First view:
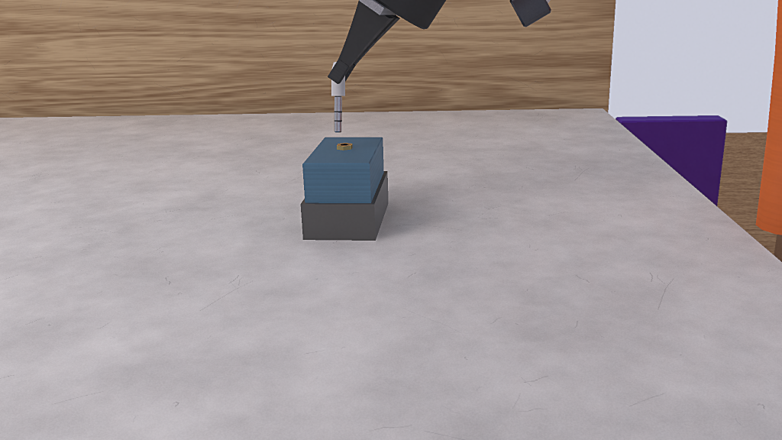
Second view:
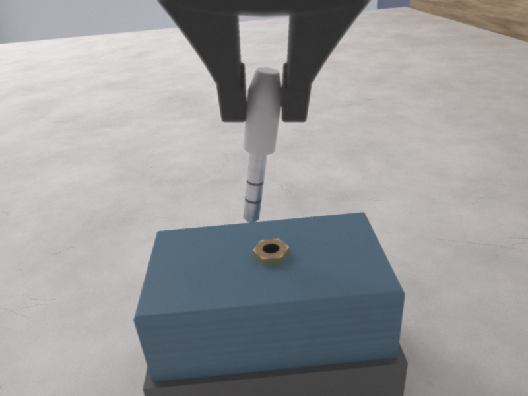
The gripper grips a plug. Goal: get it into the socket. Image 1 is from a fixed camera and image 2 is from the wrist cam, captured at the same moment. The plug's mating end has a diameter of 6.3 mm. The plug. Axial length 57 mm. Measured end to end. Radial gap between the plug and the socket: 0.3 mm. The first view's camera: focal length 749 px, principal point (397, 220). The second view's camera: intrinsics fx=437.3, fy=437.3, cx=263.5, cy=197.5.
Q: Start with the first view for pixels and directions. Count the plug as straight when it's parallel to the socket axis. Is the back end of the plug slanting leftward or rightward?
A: It slants rightward.
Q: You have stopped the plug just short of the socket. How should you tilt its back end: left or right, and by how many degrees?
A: Left, 3°
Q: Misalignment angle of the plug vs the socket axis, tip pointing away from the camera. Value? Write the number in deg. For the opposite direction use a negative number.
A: -10
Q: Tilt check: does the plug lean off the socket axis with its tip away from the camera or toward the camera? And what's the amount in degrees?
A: toward, 10 degrees
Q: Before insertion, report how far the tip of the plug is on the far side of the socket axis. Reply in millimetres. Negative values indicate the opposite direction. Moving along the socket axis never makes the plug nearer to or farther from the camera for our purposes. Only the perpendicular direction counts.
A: -6
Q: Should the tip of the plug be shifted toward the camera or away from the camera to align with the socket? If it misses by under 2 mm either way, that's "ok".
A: away
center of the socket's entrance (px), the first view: (344, 144)
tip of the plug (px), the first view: (338, 132)
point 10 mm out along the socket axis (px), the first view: (343, 133)
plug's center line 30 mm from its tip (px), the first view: (338, 95)
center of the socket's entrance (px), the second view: (271, 248)
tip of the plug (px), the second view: (251, 219)
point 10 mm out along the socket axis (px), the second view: (269, 227)
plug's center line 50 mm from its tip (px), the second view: (265, 92)
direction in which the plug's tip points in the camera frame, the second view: [-0.11, 0.85, 0.51]
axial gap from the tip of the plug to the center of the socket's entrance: 12 mm
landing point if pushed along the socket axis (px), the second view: (253, 244)
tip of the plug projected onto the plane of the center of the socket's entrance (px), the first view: (338, 146)
